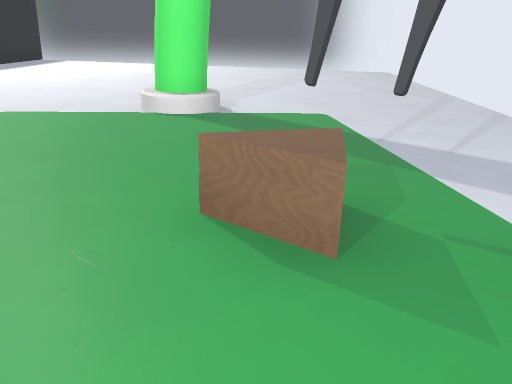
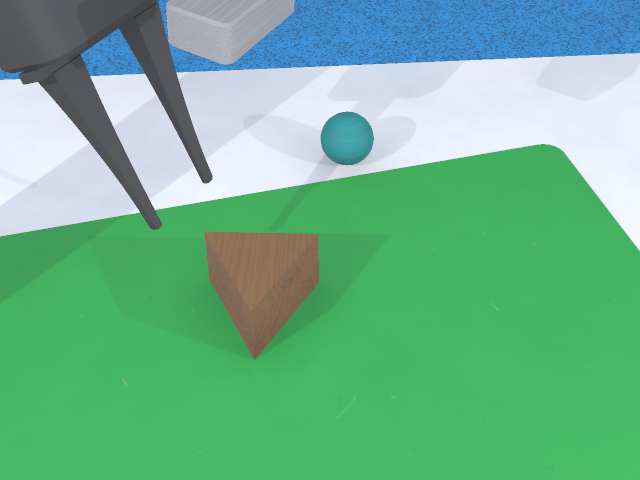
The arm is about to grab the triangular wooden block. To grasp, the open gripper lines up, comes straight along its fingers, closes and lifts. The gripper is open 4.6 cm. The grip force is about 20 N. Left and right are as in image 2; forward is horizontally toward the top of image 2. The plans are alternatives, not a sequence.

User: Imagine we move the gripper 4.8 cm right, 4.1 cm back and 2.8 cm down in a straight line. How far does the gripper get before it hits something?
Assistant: About 4.5 cm

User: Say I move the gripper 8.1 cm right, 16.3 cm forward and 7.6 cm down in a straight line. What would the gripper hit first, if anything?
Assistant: The table
